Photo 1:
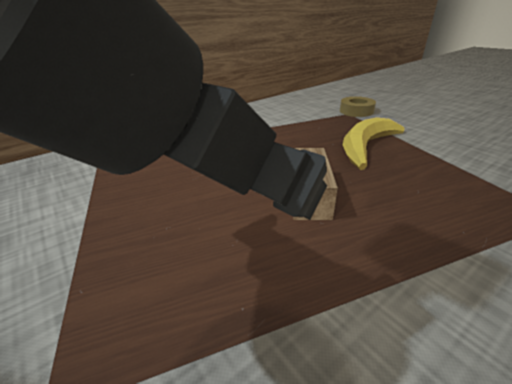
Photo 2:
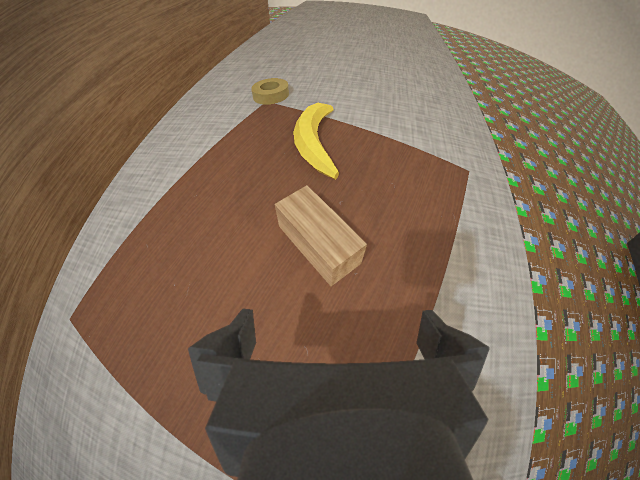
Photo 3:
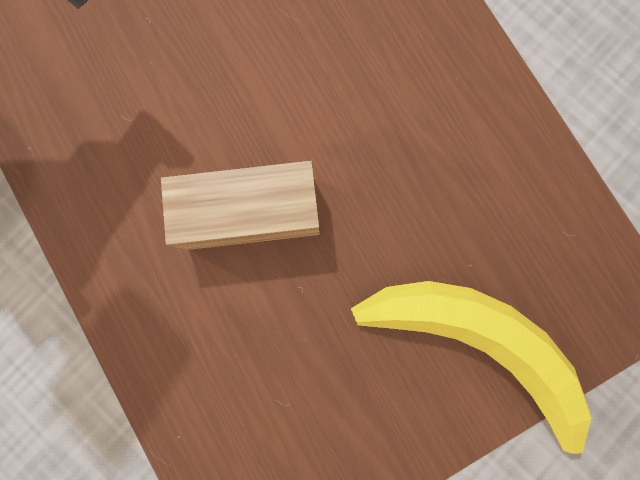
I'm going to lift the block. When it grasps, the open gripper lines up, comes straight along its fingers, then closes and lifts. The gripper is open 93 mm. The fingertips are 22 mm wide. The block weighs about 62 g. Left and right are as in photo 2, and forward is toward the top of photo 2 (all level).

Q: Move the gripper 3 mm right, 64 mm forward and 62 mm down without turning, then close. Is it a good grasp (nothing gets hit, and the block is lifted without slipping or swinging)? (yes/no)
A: no

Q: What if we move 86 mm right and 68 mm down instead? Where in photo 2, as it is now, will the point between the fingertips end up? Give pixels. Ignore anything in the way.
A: [436, 342]

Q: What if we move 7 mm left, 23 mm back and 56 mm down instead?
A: [324, 376]
